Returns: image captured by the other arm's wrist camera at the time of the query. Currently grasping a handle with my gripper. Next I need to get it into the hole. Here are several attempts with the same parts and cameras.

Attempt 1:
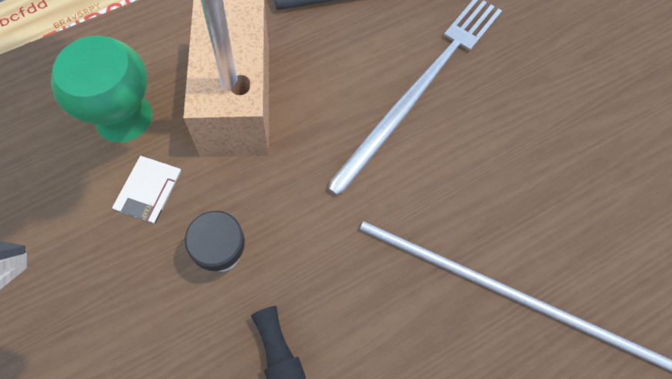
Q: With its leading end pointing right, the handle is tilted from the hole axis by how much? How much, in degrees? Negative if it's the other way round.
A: -1

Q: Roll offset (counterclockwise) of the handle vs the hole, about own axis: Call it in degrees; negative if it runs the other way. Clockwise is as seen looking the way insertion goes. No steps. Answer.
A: -25

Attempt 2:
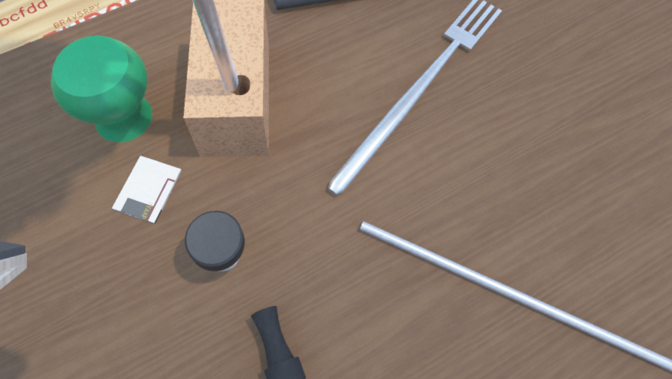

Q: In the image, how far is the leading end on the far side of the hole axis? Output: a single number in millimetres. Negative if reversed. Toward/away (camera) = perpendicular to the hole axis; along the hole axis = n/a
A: -1

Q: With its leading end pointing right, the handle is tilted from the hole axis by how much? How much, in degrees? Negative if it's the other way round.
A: 3

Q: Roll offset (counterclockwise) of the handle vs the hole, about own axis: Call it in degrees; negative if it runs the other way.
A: 0

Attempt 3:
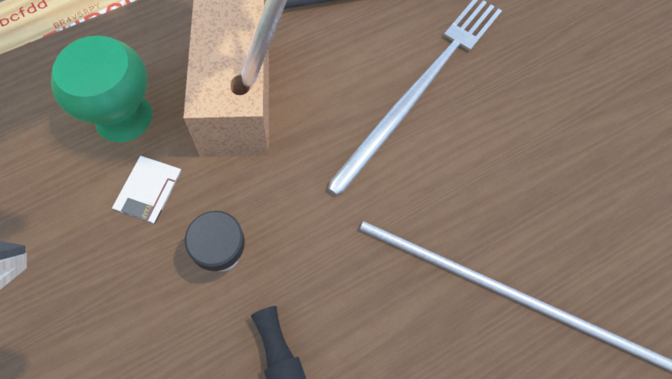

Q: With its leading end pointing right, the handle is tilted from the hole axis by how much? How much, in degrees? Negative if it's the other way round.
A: -20

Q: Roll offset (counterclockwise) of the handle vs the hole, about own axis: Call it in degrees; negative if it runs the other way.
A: 10

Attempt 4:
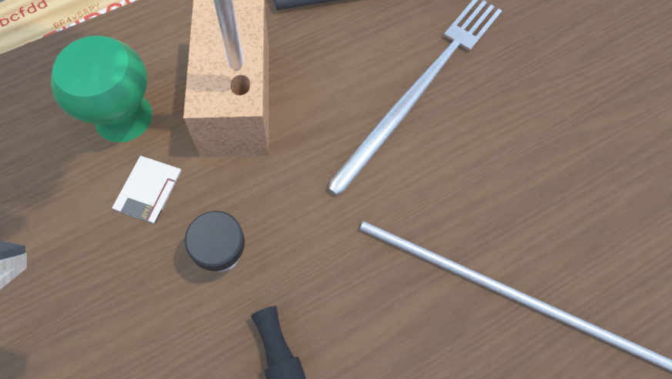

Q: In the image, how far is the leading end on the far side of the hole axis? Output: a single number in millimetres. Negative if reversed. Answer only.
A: 0

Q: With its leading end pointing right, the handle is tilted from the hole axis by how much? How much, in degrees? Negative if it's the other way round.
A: 0

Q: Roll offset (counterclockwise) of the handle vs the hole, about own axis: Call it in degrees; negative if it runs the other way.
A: 0

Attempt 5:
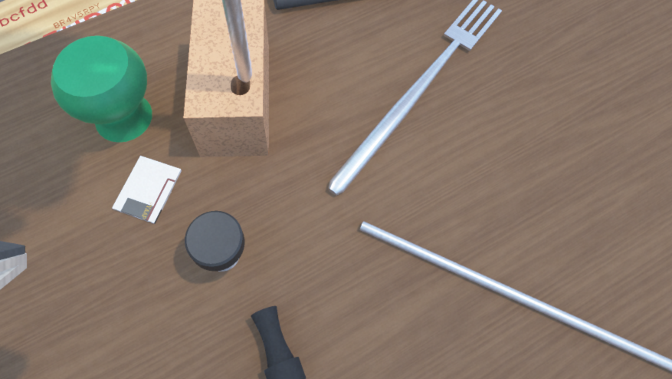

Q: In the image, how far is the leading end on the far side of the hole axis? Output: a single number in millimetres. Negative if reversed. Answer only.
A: -1

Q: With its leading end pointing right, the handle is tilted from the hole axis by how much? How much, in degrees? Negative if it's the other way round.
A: 0

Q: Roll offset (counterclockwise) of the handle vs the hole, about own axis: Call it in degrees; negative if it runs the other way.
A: 0

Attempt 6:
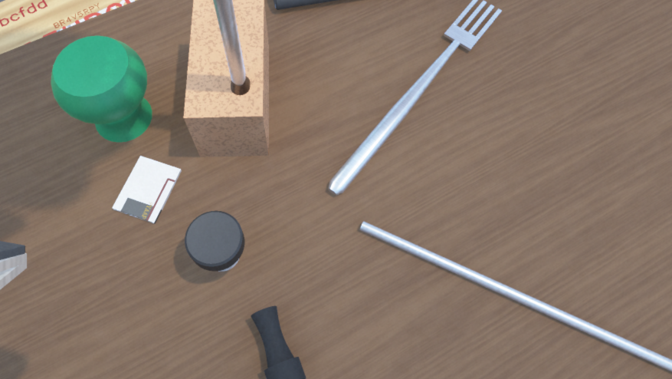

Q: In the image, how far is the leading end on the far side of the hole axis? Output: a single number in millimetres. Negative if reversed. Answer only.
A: 0

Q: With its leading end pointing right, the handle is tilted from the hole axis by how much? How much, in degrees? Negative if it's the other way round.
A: 0

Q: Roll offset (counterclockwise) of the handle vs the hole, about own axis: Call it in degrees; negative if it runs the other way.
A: 0

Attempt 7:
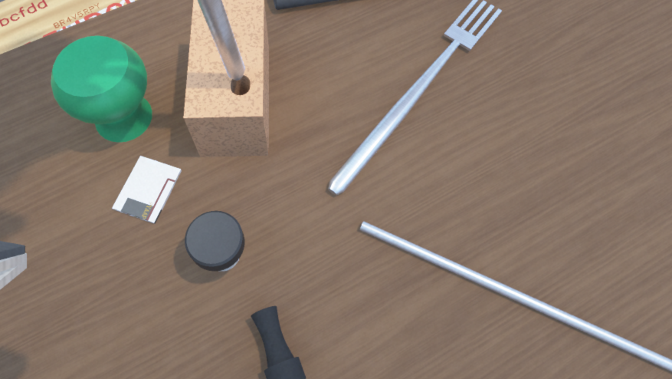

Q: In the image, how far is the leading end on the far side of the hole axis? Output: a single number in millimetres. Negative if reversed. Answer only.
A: 2

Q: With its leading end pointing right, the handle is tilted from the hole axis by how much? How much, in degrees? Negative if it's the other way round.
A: 5

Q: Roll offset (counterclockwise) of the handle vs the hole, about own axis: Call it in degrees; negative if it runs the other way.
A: -39
